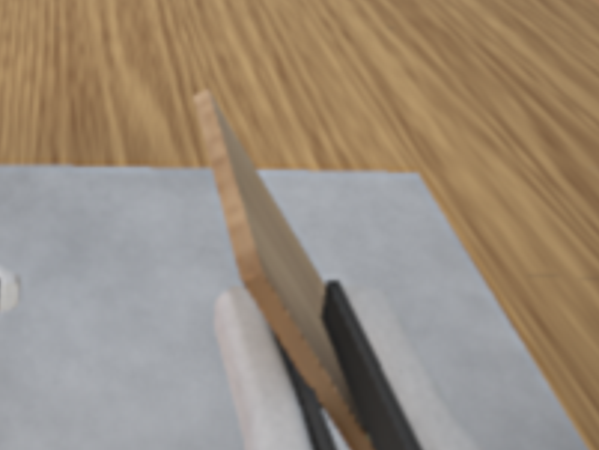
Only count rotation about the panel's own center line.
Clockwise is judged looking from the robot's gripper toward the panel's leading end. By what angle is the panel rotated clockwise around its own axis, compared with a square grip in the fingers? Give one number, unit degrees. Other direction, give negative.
-31
